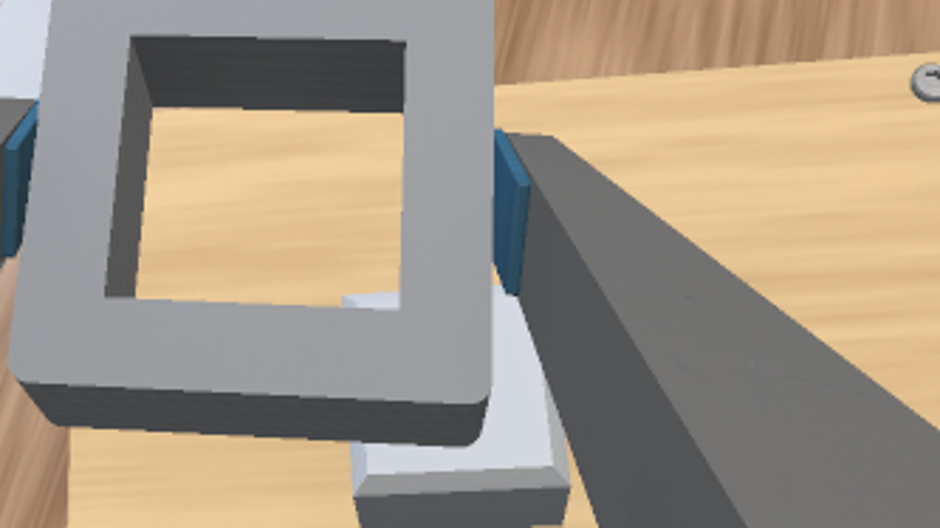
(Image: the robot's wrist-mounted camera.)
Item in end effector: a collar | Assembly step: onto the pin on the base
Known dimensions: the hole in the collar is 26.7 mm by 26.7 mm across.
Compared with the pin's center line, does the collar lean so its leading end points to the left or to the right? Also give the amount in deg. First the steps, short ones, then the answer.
Leading end at (270, 228)
10 mm back along its center line: (263, 194)
If it were straight, that would be at (259, 188)
The difference has a component of 3.3 px to the right
At about 10.24 px/mm, that's 3.3 / 10.24 = 0.3 mm
Its top leans asin(0.3 / 10) = 2° that way, so its leading end points to the left
Answer: Left, 2°

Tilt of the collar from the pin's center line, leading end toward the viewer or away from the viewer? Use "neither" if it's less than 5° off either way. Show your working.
Leading end at (270, 228)
10 mm back along its center line: (263, 194)
If it were straight, that would be at (259, 188)
The difference has a component of 5.8 px toward the viewer
At about 9.31 px/mm, that's 5.8 / 9.31 = 0.6 mm
Its top leans asin(0.6 / 10) = 3° that way, so its leading end points away from the viewer
Answer: neither

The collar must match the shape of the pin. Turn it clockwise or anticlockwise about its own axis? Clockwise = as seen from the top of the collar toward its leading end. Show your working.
Across its leading end, its midline runs from (64, 221) to (483, 236)
Matched to the pin, that would run from (62, 239) to (482, 217)
So it's rolled about 5° clockwise
Answer: Anticlockwise

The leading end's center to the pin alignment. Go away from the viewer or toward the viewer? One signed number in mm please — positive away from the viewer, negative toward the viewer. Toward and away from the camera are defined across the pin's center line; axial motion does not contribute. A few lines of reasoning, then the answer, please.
Leading end at (270, 228), pin at (452, 382)
Gap along the axis ≈ 42.0 mm
Pushed straight on, it lands at (304, 361)
Its miss has a component of 39.0 px away from the viewer
Scale that way ≈ 7.78 px/mm
Offset = 39.0 / 7.78 = 5.0 mm
Answer: -5.0

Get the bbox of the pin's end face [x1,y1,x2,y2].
[357, 292, 553, 474]

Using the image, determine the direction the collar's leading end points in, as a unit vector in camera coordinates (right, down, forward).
[0.11, 0.41, 0.90]

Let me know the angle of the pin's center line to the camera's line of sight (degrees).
18°

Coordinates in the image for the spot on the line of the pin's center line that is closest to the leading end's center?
(449, 251)
